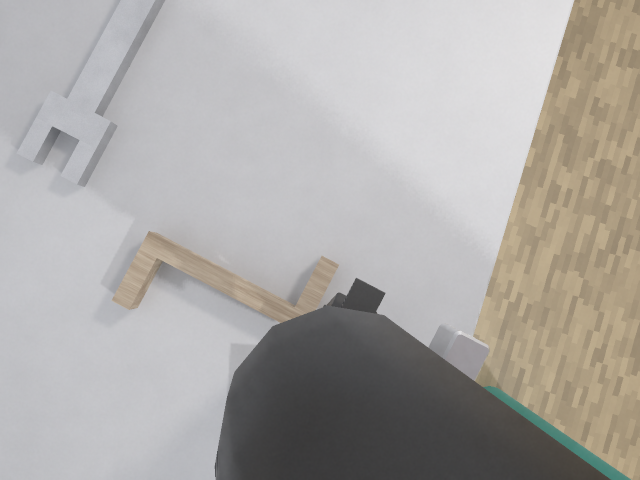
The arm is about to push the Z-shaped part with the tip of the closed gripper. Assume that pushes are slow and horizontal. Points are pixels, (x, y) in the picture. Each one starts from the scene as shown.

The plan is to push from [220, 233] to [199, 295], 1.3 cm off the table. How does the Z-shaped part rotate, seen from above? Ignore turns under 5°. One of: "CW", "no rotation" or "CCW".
CCW

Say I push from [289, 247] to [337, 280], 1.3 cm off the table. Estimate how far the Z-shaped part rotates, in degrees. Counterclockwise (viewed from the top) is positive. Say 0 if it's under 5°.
-9

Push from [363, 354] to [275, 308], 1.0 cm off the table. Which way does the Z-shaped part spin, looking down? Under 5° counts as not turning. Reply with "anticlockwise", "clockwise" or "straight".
straight

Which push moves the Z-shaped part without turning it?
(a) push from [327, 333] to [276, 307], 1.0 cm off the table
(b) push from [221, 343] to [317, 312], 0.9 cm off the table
(a)

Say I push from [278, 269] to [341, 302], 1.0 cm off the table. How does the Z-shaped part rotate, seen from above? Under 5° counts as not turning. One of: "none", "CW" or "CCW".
CW
